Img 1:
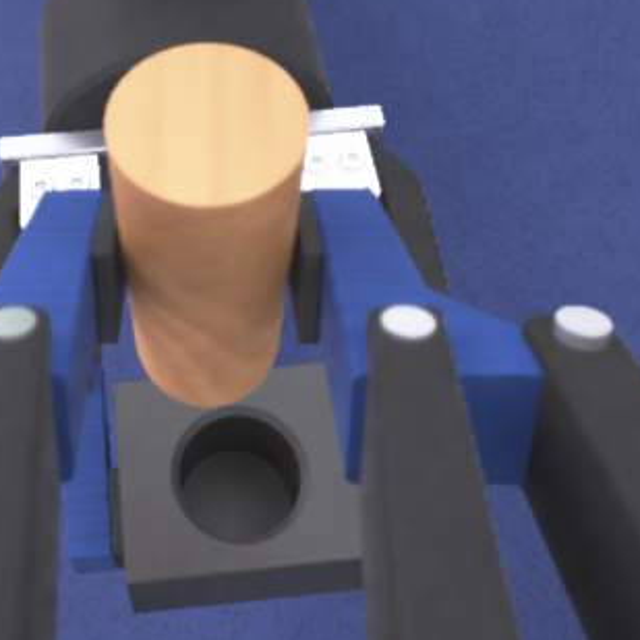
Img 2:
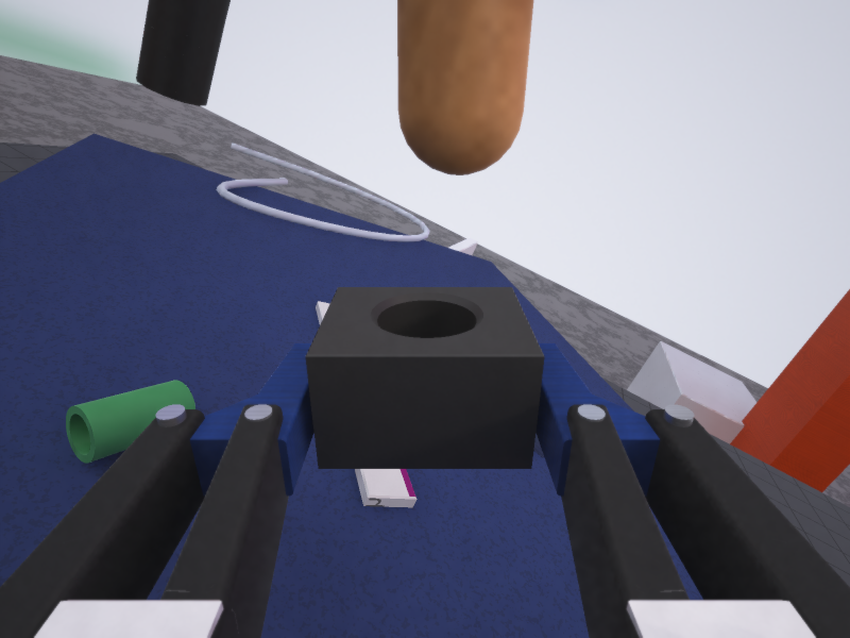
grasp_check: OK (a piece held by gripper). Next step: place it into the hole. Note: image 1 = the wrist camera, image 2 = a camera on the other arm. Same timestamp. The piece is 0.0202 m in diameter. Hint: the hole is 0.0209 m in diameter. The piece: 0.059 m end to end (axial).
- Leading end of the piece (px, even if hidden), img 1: (207, 361)
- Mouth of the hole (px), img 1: (240, 472)
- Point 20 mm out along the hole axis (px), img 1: (245, 431)
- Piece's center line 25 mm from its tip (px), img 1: (206, 282)
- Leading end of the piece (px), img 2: (457, 173)
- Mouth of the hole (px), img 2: (426, 312)
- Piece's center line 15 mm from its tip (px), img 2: (461, 74)
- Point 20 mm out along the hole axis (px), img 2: (427, 217)
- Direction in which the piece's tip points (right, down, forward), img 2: [-0.02, 0.91, 0.41]
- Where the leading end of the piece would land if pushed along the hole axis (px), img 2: (453, 329)
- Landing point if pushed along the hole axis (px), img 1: (204, 430)
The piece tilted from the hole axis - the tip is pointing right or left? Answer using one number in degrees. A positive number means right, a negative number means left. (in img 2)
-1
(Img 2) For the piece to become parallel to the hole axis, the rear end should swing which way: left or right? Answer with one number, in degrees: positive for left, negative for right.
1
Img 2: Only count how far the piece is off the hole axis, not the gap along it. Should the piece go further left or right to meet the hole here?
left
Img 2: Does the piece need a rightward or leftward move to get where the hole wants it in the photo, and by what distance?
Leftward, 5.4 mm
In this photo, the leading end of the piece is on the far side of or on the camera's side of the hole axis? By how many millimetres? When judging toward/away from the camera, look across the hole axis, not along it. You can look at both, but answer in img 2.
7.7 mm to the camera's side
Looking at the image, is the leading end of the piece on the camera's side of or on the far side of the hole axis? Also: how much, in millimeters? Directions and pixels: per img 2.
7.7 mm to the camera's side
